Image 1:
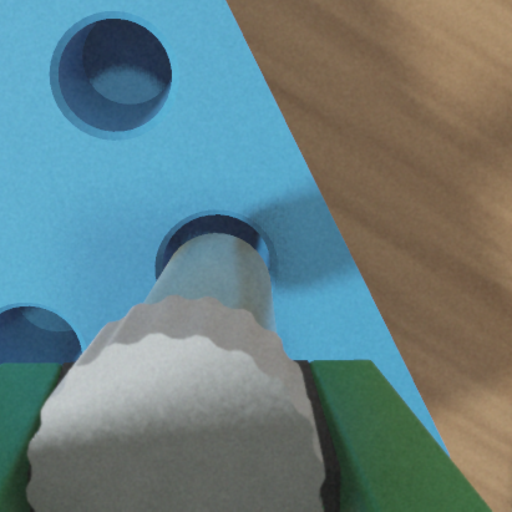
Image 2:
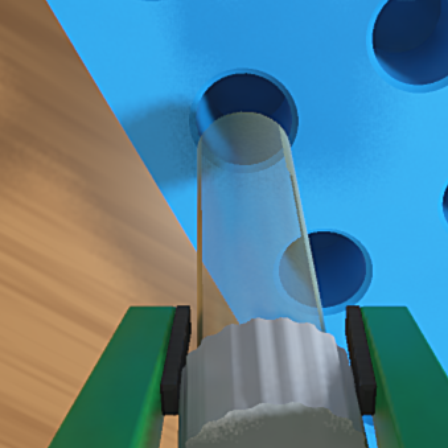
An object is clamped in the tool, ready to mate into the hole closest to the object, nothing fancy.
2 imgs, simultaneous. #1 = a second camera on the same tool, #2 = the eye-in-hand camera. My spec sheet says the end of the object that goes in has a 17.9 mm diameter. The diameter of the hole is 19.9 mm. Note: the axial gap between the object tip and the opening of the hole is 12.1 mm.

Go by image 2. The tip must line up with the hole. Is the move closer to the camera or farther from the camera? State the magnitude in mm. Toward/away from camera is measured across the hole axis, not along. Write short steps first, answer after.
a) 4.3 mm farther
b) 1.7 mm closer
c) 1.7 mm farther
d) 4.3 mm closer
Image 2: tip at (243, 150), hole at (243, 122)
Image 1: tip at (217, 285), hole at (216, 268)
Let g be the gap along the axis, d the offset away from image 2's camera, and s the offset to the right in image 2
s ≈ 0.5 mm
In image 2 it looks 5.4 mm out along the axis: 0.31 g + 0.95 d = 5.4
In image 1 it looks 2.8 mm out along the axis: 0.37 g - 0.92 d - 0.15 s = 2.8
Solving: g = 12.1 mm, d = 1.7 mm
Final answer: b
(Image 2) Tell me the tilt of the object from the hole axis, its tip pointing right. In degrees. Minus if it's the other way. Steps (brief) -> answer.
Tip at (243, 150)
50 mm back along its center line: (261, 338)
If it were straight, that would be at (232, 281)
The difference has a component of 35.0 px right
At about 7.45 px/mm, that's 35.0 / 7.45 = 4.7 mm
Its back end leans asin(4.7 / 50) = 5° that way, so its tip points left
Final answer: -5
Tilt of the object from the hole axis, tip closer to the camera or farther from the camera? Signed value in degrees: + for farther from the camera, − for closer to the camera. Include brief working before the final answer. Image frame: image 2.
If it were straight, the object would be seen about 20° from end-on
It's seen about 31° from end-on
Its back end leans 31 - 20 = 11° farther from the camera, so its tip points closer to the camera
Final answer: -11
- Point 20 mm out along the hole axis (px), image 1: (220, 316)
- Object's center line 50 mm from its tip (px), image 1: (194, 388)
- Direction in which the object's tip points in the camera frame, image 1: [0.09, -0.01, 1.00]
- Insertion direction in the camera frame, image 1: [0.01, -0.21, 0.98]
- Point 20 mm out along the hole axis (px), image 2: (240, 156)
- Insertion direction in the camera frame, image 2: [0.00, -0.42, 0.91]
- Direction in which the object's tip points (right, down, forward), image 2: [-0.08, -0.58, 0.81]
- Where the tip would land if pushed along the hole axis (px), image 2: (245, 130)
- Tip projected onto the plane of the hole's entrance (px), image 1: (214, 259)
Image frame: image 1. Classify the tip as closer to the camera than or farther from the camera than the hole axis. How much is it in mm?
Closer, 1.8 mm
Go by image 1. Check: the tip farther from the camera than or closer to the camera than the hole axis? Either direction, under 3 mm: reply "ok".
ok
